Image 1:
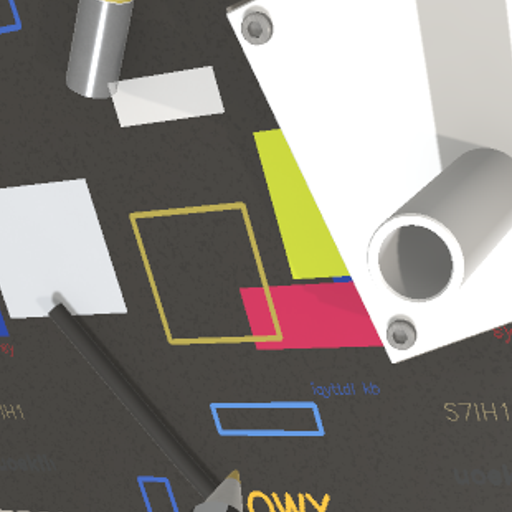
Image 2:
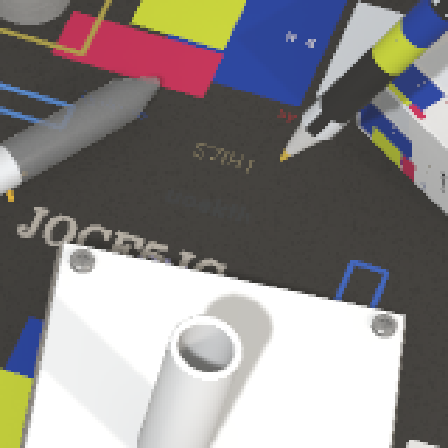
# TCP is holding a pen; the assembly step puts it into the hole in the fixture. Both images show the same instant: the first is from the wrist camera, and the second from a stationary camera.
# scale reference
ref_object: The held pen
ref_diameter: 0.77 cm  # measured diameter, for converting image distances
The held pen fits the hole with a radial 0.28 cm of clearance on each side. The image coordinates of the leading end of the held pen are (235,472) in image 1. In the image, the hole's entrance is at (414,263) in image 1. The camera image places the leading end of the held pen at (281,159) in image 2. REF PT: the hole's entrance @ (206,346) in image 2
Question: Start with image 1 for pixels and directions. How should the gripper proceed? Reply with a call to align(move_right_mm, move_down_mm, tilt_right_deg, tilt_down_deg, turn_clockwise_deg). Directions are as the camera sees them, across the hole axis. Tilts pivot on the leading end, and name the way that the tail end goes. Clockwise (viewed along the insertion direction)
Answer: align(-2.4, -1.3, -17, 3, 0)
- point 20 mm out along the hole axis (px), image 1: (376,300)
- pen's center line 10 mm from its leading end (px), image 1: (224,506)
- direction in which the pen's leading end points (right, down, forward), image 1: [0.04, -0.32, 0.95]
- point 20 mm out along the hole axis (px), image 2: (222,301)
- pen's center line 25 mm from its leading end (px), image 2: (338,105)
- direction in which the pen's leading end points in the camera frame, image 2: [-0.48, 0.33, 0.81]
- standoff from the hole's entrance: 81 mm
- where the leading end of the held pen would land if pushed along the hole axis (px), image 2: (211,355)
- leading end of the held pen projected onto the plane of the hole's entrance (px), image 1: (427,271)
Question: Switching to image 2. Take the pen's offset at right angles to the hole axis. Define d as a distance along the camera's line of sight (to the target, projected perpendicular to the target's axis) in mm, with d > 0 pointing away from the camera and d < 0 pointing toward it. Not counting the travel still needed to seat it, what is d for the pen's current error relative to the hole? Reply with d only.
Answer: -2
